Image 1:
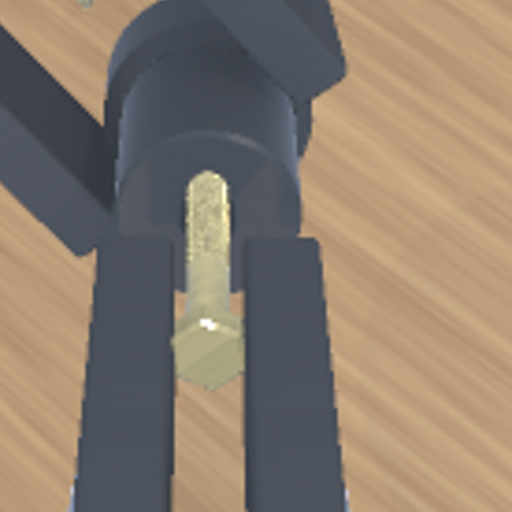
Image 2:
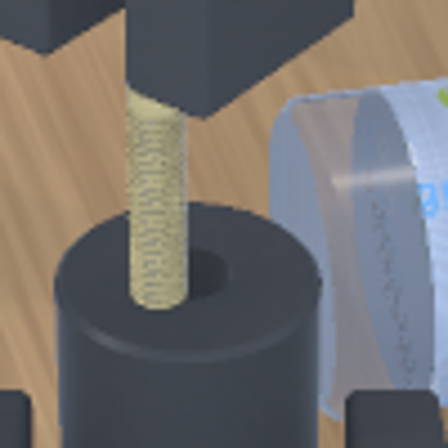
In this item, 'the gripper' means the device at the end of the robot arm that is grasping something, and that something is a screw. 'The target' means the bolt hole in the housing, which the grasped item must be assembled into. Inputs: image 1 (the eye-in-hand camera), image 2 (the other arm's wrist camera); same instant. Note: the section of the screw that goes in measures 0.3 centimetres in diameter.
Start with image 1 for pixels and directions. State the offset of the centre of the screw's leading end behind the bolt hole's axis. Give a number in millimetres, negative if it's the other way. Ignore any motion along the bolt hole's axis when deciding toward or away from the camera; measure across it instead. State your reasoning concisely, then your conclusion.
Image 1: leading end at (208, 189), bolt hole at (207, 217)
Image 2: leading end at (158, 293), bolt hole at (187, 273)
Let g be the gap along the axis, d the offset away from image 1's camera, and s the offset to the right in image 1
s ≈ 0.0 mm
In image 1 it looks -2.0 mm out along the axis: 0.5 g + 0.87 d = -2.0
In image 2 it looks -1.0 mm out along the axis: 0.81 g + 0.46 d + 0.36 s = -1.0
Solving: g = 0.1 mm, d = -2.4 mm
Answer: -2.4

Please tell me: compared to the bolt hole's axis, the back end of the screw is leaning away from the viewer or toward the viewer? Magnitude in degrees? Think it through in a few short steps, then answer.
Leading end at (208, 189)
20 mm back along its center line: (208, 343)
If it were straight, that would be at (208, 342)
The difference has a component of 0.6 px away from the viewer
At about 13.42 px/mm, that's 0.6 / 13.42 = 0.0 mm
Its back end leans asin(0.0 / 20) = 0° that way
Answer: 0°
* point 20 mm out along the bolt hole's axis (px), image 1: (207, 373)
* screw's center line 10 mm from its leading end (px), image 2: (156, 127)
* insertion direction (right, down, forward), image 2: [0.02, 0.89, 0.45]
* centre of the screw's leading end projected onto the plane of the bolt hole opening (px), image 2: (158, 294)
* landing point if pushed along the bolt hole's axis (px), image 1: (208, 188)

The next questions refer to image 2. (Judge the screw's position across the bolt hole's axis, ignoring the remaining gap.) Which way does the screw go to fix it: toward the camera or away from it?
Away from the camera, 1.8 mm.

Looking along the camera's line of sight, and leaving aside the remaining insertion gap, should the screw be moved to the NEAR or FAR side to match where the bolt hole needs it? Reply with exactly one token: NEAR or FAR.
FAR
